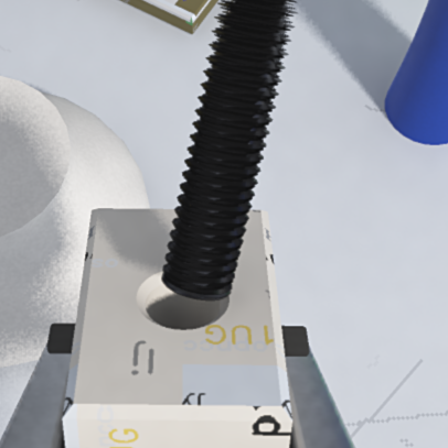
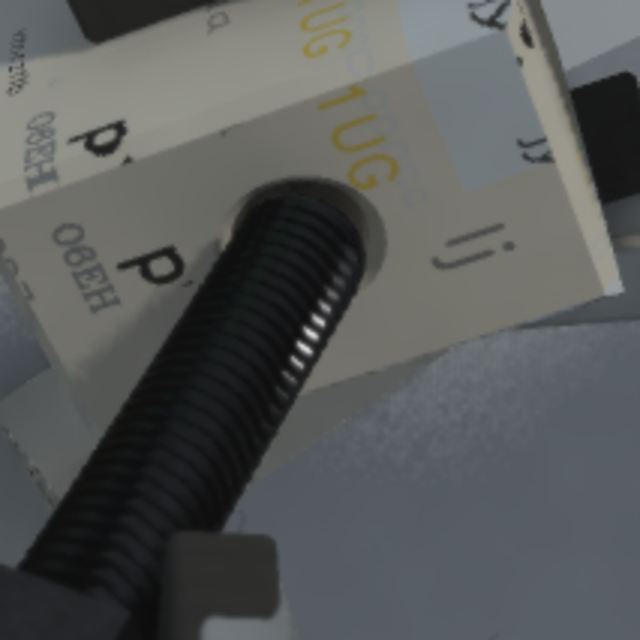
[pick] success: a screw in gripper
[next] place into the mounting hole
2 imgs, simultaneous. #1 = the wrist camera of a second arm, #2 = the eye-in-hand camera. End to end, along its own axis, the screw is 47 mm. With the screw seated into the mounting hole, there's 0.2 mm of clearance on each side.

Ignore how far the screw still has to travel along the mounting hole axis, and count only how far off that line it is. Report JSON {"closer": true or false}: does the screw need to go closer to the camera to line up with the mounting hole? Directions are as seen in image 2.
{"closer": false}
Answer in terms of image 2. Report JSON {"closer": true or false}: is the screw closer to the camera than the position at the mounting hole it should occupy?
{"closer": true}
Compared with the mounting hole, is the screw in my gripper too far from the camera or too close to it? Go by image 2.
It's too close to the camera.
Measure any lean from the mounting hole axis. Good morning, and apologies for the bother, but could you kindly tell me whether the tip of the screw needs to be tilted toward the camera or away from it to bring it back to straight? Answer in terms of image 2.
Toward
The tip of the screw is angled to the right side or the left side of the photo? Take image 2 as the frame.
It is angled to the right side.
